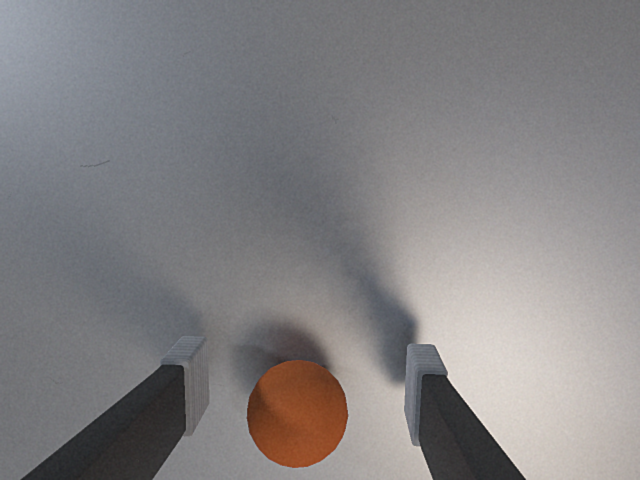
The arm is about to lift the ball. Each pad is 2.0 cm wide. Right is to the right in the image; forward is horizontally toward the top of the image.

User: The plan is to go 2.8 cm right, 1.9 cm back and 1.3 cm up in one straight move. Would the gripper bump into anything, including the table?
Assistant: Yes
